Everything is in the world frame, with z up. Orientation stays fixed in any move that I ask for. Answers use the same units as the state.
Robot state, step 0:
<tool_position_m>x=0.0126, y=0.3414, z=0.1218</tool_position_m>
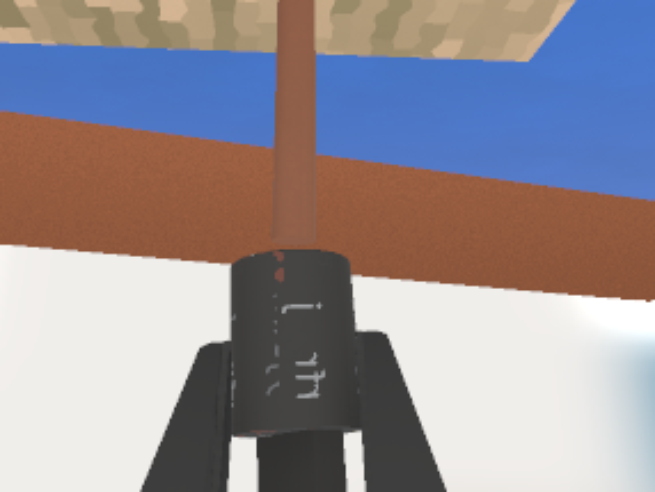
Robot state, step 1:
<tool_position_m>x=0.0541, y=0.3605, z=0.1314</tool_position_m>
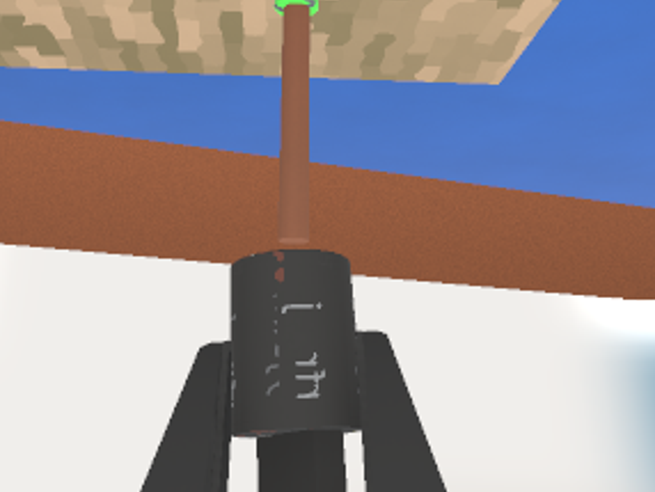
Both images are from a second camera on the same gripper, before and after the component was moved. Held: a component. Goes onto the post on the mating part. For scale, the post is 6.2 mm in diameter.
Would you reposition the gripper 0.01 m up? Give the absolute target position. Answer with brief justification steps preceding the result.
Now at x=0.0541, y=0.3605, z=0.1314
Move by x=0.0000, y=0.0000, z=0.0100
x: 0.0541 + 0.0000 = 0.0541
y: 0.3605 + 0.0000 = 0.3605
z: 0.1314 + 0.0100 = 0.1414
Final answer: x=0.0541, y=0.3605, z=0.1414
